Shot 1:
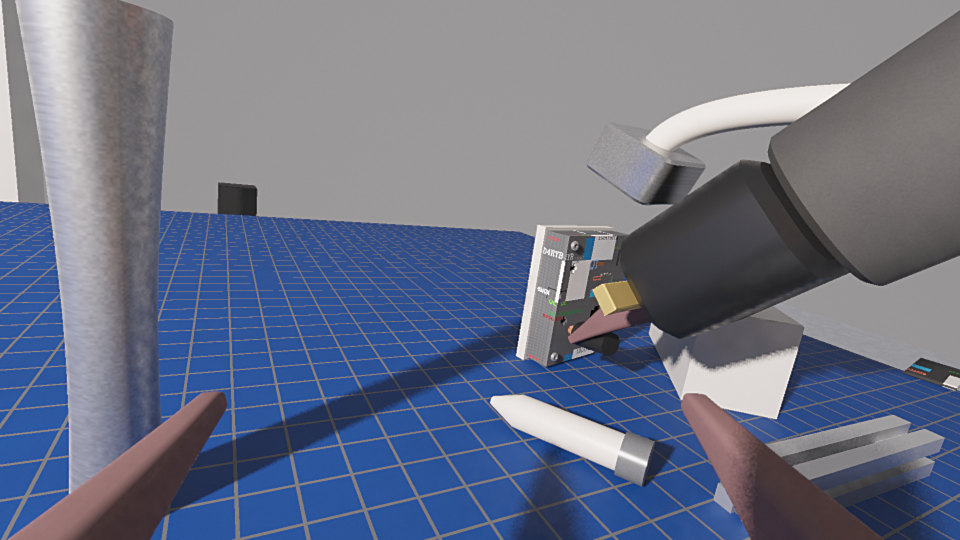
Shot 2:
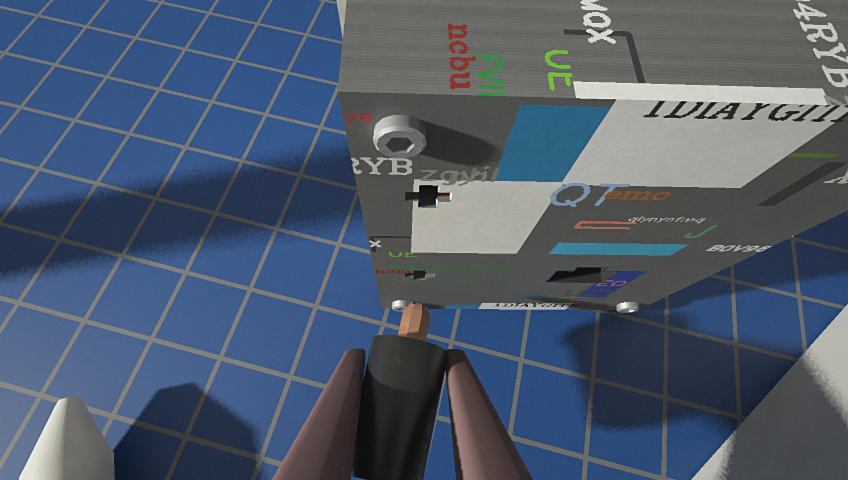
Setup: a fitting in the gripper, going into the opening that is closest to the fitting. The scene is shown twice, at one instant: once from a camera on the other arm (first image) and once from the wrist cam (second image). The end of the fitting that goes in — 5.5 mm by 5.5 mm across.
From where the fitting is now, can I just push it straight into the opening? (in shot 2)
No. Swing the fitting's back end 11° right and 7° away from the camera, pivoting on its tip. Move the fitting 3.1 mm toward the camera. Then push it straight in.
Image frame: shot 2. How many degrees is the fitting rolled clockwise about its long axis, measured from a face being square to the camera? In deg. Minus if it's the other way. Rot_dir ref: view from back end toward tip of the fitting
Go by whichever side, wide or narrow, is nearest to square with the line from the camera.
-2
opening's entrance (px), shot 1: (563, 321)
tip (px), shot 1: (570, 329)
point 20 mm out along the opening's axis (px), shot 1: (591, 333)
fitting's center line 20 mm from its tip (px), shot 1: (594, 338)
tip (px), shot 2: (418, 306)
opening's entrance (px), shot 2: (419, 275)
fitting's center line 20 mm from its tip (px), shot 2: (397, 410)
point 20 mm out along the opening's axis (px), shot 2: (419, 380)
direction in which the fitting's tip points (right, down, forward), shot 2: [0.19, -0.85, 0.49]
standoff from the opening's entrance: 5.5 mm
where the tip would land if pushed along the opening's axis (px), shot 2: (418, 280)
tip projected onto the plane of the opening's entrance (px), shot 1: (562, 326)
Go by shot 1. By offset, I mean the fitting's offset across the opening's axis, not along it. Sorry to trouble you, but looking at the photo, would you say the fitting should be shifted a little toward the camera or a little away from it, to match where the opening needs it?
toward
